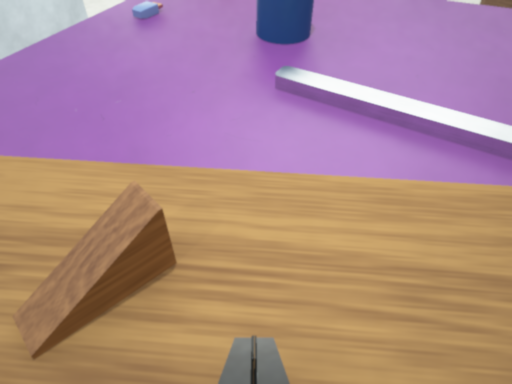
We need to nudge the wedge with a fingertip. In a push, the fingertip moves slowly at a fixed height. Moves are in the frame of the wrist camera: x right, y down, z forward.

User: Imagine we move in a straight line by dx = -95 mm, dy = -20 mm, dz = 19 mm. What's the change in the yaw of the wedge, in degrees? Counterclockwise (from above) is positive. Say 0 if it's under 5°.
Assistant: -34

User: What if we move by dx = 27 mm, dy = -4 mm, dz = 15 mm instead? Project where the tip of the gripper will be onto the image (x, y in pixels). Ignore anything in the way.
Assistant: (319, 326)

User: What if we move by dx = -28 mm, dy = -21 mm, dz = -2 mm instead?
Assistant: (178, 297)
